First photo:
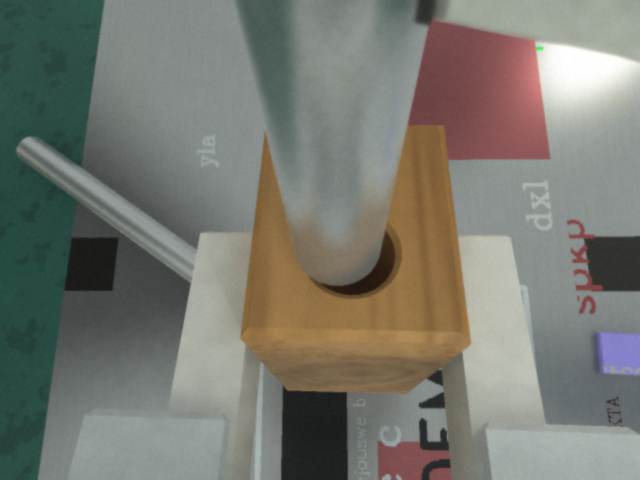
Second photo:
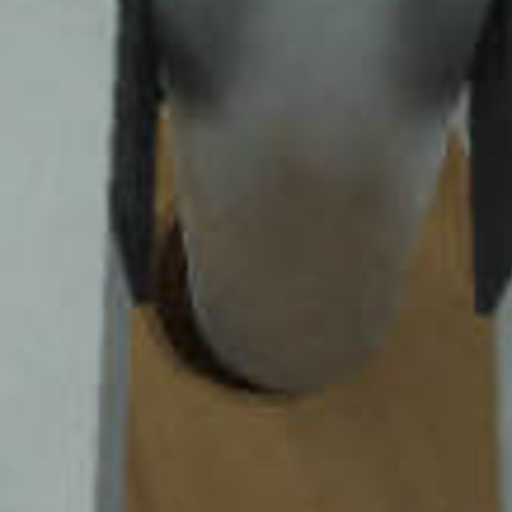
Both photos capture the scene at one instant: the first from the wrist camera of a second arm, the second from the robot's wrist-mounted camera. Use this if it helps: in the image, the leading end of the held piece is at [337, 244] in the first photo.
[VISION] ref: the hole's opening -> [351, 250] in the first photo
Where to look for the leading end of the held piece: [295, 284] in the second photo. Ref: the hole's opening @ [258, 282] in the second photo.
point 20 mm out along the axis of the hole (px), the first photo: [356, 176]

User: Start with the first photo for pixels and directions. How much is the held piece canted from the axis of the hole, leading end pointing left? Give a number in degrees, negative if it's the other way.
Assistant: 0

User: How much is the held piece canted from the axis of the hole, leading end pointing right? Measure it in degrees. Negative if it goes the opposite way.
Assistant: 0
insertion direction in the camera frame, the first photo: [0.04, 0.44, 0.90]

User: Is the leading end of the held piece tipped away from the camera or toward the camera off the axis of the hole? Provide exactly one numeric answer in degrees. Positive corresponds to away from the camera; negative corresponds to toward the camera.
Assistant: 0
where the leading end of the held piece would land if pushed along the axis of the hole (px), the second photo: [295, 285]
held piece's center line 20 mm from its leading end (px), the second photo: [301, 200]
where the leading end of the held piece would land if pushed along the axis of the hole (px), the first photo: [337, 245]
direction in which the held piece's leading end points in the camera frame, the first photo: [0.04, 0.44, 0.90]

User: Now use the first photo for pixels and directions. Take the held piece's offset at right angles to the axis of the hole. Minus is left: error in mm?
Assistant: -2.2 mm
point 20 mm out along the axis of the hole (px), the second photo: [258, 200]
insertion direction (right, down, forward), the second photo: [0.06, 0.42, 0.90]

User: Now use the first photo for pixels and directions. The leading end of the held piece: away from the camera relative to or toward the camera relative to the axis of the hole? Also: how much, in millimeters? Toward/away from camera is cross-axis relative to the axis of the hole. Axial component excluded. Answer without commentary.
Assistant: away, 0.9 mm

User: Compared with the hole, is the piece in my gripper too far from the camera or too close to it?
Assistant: It's too far from the camera.

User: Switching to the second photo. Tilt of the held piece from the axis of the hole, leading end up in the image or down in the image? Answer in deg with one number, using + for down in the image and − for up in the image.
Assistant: 0
